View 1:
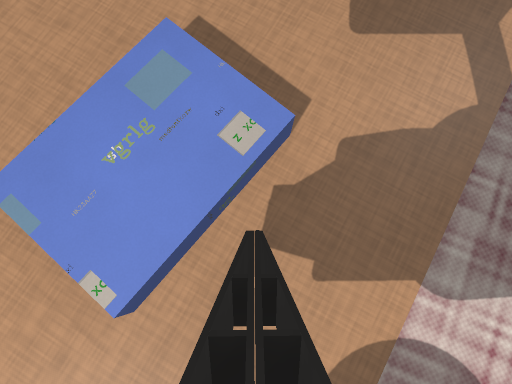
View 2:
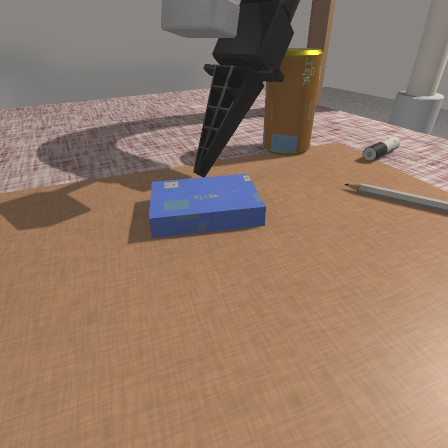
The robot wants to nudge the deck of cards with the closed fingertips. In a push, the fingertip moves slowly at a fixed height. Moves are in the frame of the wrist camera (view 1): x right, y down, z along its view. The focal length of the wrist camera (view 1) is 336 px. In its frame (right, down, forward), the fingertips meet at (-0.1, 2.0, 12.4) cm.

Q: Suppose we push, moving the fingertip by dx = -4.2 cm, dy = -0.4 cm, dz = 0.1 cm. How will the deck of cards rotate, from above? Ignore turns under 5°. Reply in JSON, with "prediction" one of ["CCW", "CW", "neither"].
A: {"prediction": "CW"}

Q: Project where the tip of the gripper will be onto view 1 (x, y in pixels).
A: (139, 237)

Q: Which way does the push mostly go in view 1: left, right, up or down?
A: left

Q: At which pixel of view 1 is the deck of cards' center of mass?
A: (150, 159)

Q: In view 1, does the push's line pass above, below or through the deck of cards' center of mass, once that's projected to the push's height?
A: Below it
